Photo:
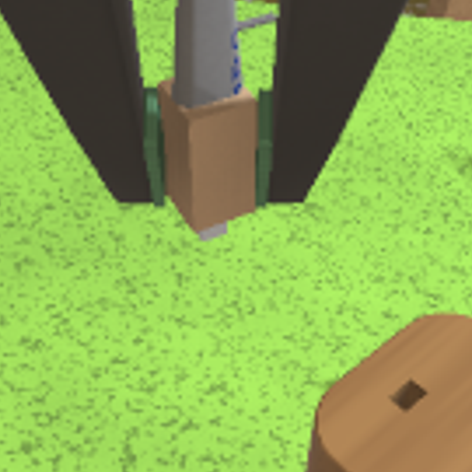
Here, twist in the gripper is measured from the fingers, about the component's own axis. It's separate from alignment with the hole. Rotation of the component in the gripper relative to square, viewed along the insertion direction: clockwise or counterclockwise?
Counterclockwise
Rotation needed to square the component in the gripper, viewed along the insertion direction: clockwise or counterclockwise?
Clockwise
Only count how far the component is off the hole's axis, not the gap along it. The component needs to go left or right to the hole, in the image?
Right
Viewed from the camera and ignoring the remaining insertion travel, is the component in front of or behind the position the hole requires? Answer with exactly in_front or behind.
behind
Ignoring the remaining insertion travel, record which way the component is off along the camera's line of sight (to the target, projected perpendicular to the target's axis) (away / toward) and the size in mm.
Away, 21.9 mm
